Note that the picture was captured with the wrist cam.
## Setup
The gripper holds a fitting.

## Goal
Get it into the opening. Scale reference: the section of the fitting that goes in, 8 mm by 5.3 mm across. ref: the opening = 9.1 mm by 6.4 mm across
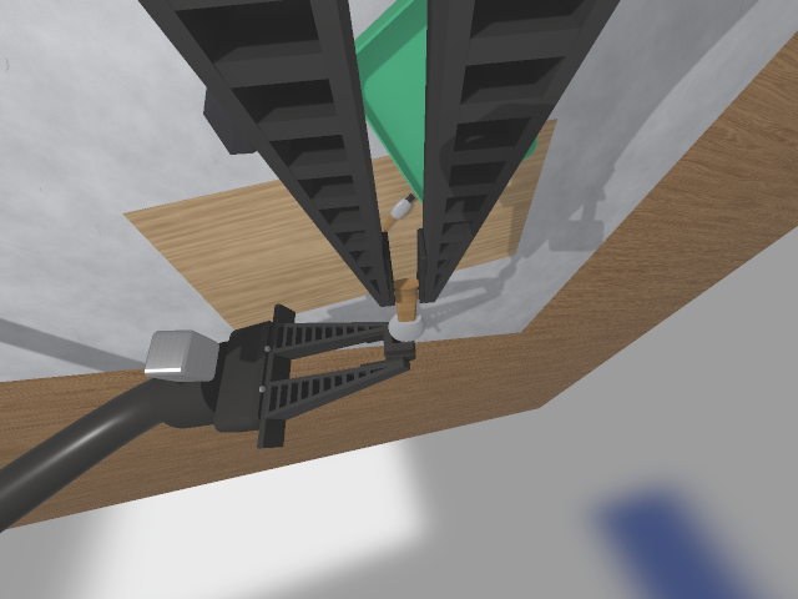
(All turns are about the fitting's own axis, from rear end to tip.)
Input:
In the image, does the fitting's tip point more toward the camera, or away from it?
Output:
Away
